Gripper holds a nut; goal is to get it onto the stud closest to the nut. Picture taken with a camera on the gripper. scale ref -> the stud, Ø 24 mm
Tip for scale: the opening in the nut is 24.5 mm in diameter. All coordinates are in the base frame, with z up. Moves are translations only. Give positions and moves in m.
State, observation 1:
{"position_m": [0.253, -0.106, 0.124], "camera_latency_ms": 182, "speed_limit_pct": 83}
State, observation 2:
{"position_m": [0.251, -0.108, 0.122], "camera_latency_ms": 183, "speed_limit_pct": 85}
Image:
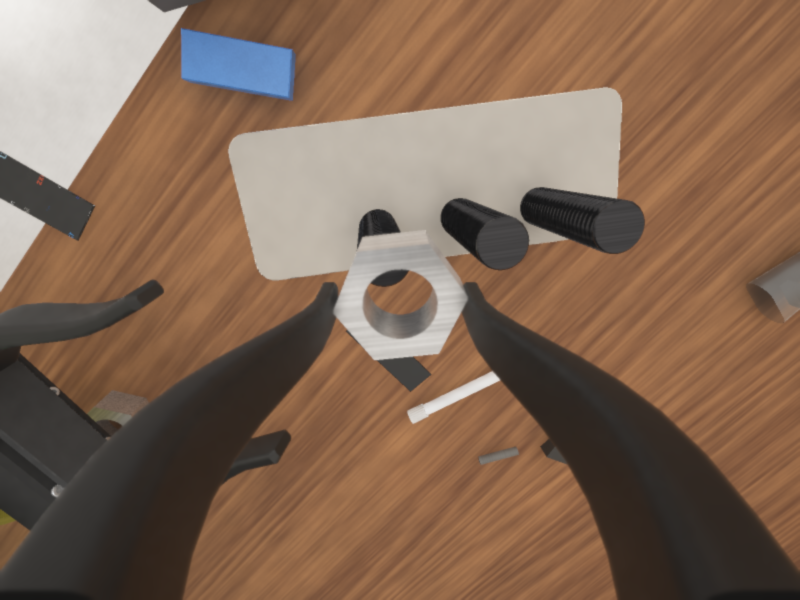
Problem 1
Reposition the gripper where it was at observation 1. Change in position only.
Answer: [0.002, 0.002, 0.002]
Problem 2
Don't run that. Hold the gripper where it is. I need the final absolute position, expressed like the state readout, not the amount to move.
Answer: [0.251, -0.108, 0.122]
